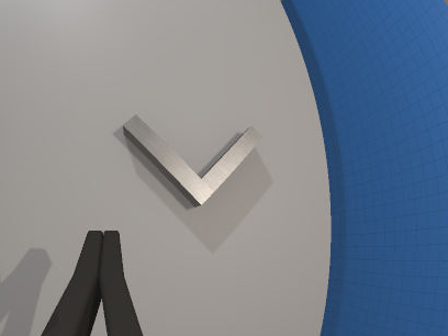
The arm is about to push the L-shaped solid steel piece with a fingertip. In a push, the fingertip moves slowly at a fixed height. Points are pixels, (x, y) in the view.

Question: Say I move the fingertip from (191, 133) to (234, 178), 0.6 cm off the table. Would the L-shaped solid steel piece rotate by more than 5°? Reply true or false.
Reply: true
